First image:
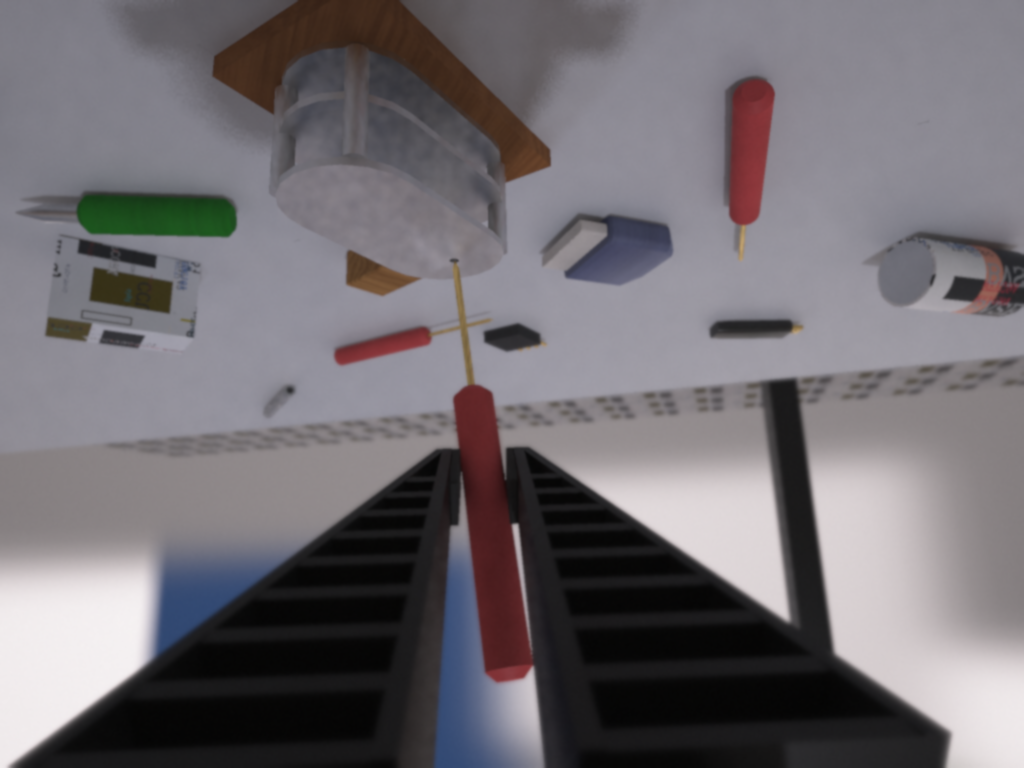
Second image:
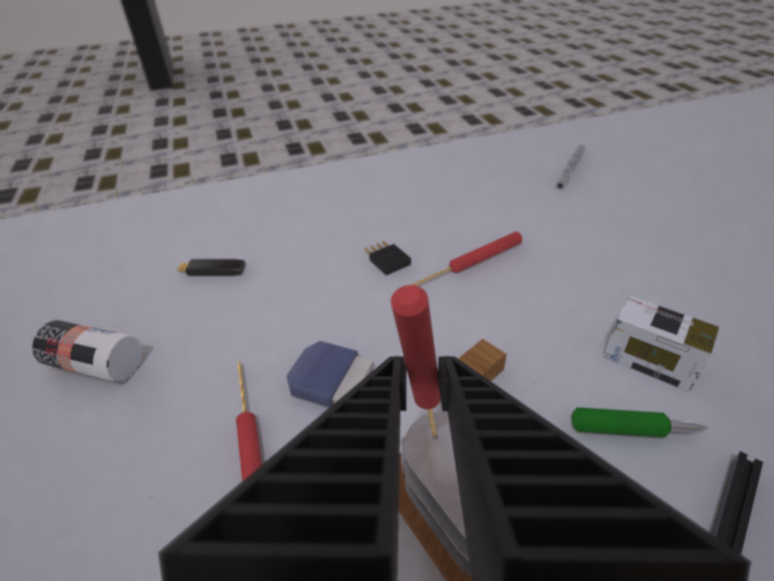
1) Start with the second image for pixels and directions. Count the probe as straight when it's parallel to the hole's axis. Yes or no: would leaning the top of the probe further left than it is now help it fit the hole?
no
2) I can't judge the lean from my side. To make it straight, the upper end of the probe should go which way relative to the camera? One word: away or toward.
away
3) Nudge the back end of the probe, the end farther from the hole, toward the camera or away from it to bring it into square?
Away from it
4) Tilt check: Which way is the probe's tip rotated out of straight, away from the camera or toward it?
The tip is rotated 14.6° away from the camera.
